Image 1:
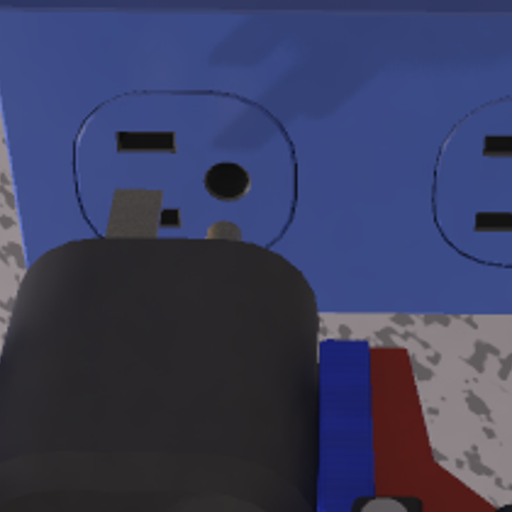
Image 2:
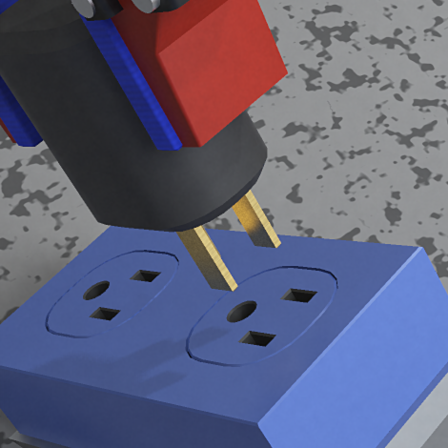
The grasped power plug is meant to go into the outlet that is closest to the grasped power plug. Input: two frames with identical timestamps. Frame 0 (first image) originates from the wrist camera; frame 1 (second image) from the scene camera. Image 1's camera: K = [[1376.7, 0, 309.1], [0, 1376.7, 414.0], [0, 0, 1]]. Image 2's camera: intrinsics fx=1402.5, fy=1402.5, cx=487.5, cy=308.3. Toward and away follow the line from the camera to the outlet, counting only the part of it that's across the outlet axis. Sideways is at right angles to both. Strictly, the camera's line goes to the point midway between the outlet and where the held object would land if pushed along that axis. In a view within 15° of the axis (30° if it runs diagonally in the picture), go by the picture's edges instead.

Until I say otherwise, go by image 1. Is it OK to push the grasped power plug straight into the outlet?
Yes. It's lined up and straight, so slide it straight in.

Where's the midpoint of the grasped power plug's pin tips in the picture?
(181, 232)

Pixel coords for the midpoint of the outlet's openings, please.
(185, 181)

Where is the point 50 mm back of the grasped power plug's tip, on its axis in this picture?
(145, 505)

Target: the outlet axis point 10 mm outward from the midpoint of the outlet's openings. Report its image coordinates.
(180, 222)

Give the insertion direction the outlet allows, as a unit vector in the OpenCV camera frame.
[0.01, -0.68, 0.73]

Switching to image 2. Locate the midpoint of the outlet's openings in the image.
(260, 314)

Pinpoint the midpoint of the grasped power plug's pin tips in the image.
(230, 265)

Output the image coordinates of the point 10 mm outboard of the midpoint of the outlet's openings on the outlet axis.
(236, 274)

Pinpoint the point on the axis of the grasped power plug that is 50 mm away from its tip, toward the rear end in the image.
(91, 37)

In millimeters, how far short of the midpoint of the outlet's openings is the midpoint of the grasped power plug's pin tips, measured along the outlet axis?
12 mm

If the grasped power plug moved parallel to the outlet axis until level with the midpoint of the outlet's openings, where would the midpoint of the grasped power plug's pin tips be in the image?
(260, 314)

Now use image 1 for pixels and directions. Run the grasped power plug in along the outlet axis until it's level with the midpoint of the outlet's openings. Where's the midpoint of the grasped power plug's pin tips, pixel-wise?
(187, 181)

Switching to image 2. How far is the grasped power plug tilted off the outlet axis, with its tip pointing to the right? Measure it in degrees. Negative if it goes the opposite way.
0
